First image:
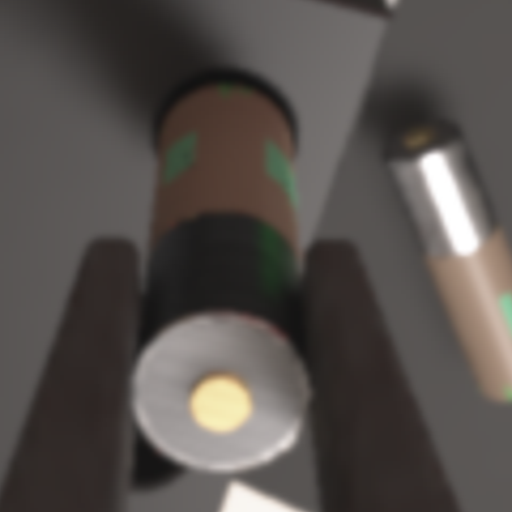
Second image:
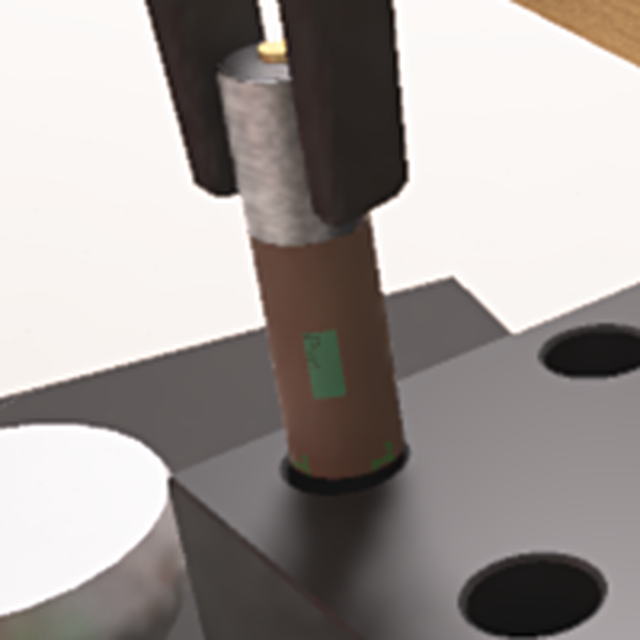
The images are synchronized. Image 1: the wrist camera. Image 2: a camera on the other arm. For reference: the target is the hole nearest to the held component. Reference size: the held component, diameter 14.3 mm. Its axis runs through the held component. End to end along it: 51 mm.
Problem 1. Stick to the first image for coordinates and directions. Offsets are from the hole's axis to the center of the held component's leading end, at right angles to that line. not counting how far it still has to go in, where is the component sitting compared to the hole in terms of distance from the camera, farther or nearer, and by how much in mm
farther, 0.8 mm
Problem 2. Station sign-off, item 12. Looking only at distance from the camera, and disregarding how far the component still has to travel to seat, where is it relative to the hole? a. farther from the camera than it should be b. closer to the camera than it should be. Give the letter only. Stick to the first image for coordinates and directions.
a
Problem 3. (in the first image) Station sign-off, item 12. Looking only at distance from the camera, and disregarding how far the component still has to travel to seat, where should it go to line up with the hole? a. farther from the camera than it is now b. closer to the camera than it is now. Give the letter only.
b
